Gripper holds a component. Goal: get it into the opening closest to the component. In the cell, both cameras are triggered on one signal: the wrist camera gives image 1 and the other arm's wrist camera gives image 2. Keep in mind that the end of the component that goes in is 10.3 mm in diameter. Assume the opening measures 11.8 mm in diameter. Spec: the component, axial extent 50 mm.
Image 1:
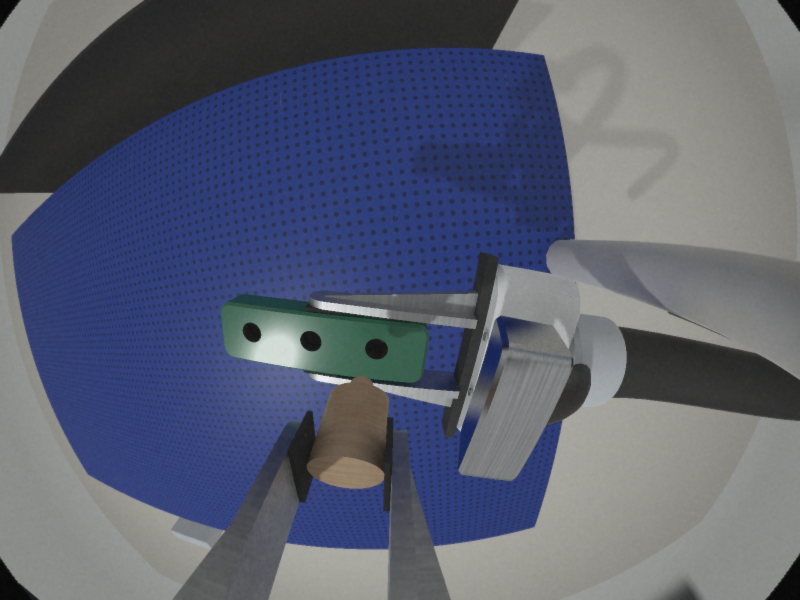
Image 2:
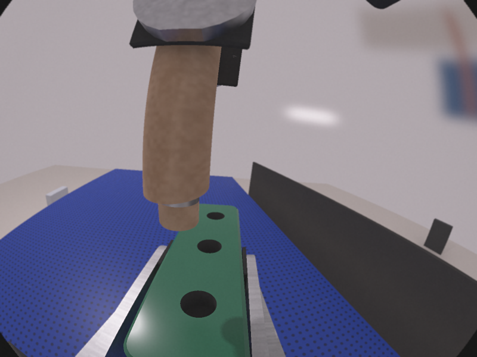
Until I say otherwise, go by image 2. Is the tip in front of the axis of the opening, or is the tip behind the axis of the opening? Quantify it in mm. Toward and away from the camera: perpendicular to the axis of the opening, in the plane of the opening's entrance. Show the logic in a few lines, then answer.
Image 2: tip at (179, 221), opening at (198, 303)
Image 1: tip at (361, 385), opening at (376, 349)
Let g be the gap along the axis, d the offset away from image 2's camera, and s the offset to the right in image 2
s ≈ -3.2 mm
In image 2 it looks 20.8 mm out along the axis: 0.59 g + 0.81 d + 0.04 s = 20.8
In image 1 it looks -3.7 mm across the axis (right is positive): -0.94 d - 0.33 s = -3.7
Solving: g = 28.5 mm, d = 5.1 mm
Answer: Behind, 5.1 mm

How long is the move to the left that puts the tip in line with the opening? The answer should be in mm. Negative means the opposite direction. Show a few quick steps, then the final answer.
Tip at (179, 221), opening at (198, 303)
Gap along the axis ≈ 28.4 mm
Pushed straight in, it lands at (187, 292)
Its miss has a component of 9.7 px to the left
Scale that way ≈ 3.02 px/mm
Offset = 9.7 / 3.02 = 3.2 mm
Answer: -3.2

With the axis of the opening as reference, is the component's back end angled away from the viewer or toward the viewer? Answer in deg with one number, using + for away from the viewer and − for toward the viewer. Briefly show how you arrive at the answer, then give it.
Tip at (179, 221)
30 mm back along its center line: (183, 99)
If it were straight, that would be at (180, 99)
The difference has a component of 0.4 px toward the viewer
At about 0.85 px/mm, that's 0.4 / 0.85 = 0.5 mm
Its back end leans asin(0.5 / 30) = 1° that way, so its tip points away from the viewer
Answer: -1

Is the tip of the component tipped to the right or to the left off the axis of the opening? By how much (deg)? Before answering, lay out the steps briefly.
Tip at (179, 221)
30 mm back along its center line: (183, 99)
If it were straight, that would be at (180, 99)
The difference has a component of 3.0 px to the right
At about 4.31 px/mm, that's 3.0 / 4.31 = 0.7 mm
Its back end leans asin(0.7 / 30) = 1° that way, so its tip points to the left
Answer: Left, 1°
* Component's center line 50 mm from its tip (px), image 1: (345, 472)
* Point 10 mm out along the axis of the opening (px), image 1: (375, 358)
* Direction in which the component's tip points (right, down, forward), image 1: [-0.01, -0.23, 0.97]
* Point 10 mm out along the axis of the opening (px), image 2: (196, 283)
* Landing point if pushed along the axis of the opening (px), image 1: (368, 356)

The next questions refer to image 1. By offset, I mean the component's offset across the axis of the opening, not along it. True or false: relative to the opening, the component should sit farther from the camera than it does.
False

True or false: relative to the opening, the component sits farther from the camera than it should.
True
